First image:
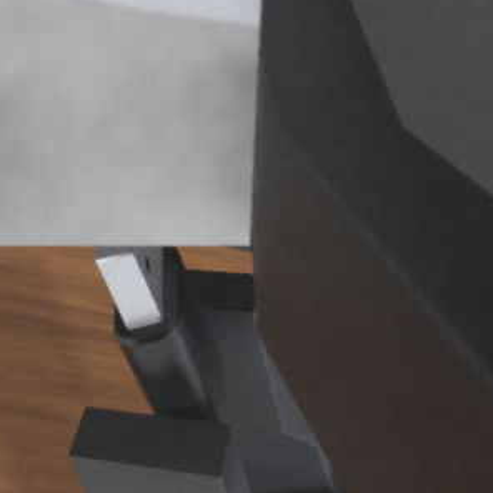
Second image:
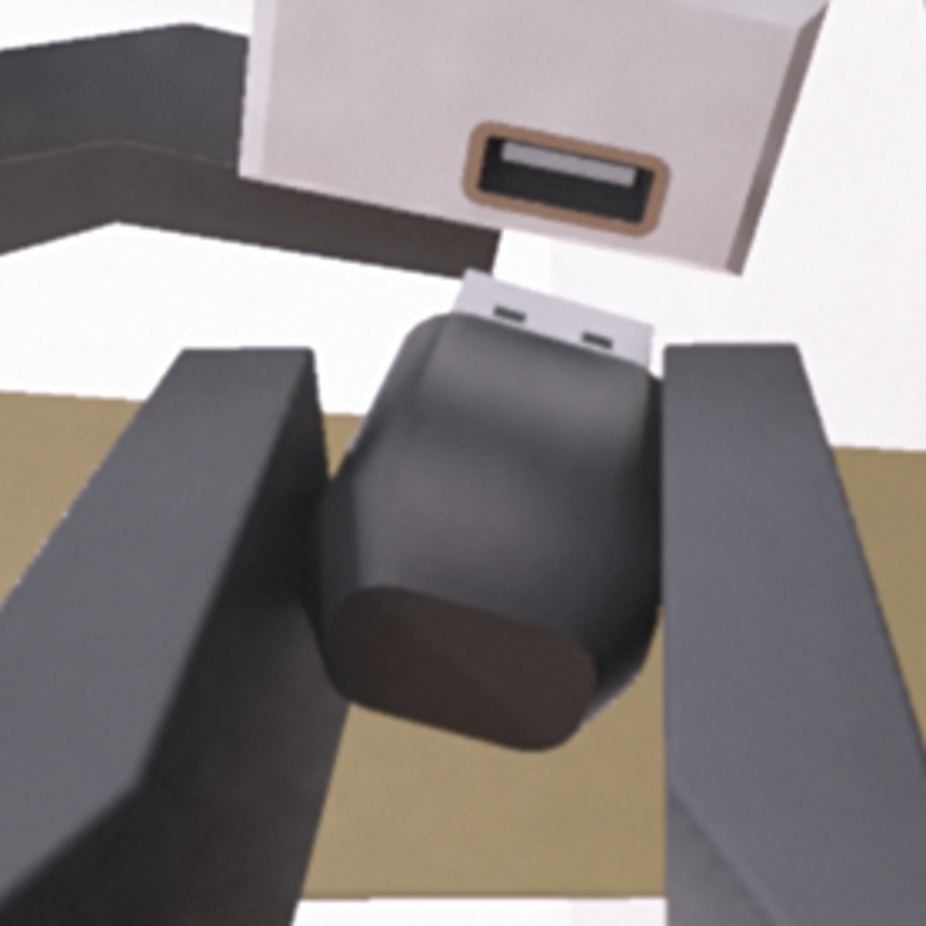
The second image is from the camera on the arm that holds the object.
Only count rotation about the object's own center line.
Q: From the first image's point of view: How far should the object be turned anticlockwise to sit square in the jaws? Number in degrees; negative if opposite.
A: -17
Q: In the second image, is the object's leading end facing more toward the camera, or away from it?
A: Away
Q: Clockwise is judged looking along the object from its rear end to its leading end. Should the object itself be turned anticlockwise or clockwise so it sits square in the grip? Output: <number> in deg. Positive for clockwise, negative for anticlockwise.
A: -17
